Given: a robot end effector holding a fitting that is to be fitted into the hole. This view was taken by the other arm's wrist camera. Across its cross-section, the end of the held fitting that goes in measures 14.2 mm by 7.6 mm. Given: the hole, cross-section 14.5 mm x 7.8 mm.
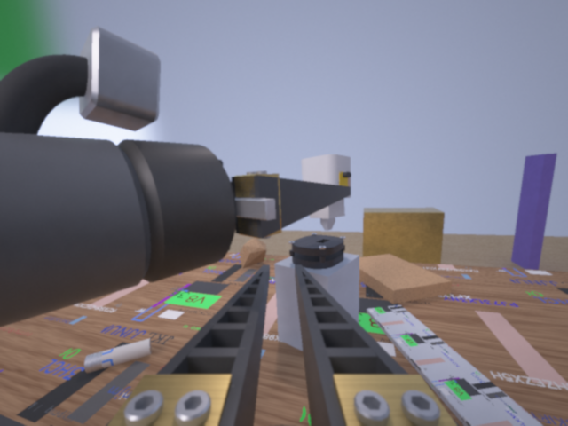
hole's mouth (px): x=323, y=240
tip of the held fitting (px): x=328, y=229
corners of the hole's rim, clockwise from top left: x=315, y=242, x=323, y=238, x=330, y=239, x=323, y=243
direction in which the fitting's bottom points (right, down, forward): [0.05, 0.99, 0.11]
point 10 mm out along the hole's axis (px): x=323, y=230
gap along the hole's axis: 11.3 mm
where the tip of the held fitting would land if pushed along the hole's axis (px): x=328, y=241
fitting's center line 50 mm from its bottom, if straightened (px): x=327, y=175
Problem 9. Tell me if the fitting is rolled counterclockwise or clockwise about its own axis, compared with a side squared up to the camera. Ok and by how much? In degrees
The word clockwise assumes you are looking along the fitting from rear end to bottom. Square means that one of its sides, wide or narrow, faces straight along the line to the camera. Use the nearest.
Can't tell exactly from this view: somewhere between 51° clockwise and 20° clockwise. A closer look or another angle would help.
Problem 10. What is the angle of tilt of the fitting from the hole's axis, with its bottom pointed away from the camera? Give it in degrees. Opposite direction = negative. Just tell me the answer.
-4
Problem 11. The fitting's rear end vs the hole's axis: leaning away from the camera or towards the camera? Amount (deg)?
away, 4°
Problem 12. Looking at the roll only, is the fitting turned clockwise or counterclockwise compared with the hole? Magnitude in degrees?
Hard to tell from this view: probably between 18° clockwise and 13° counterclockwise. A closer look or another angle would help.
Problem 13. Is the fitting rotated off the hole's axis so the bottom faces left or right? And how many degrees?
right, 1°
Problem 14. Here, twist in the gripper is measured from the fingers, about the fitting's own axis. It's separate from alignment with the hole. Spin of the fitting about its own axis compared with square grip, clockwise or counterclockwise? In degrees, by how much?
Unclear from this view: somewhere between 3° clockwise and 28° counterclockwise. I'd look again from closer, or from another side.
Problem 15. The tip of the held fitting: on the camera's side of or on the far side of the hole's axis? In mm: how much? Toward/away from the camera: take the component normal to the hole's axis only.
Can't tell exactly from this view: probably between 12.0 mm to the camera's side and 4.0 mm to the far side. A closer look or another angle would help.
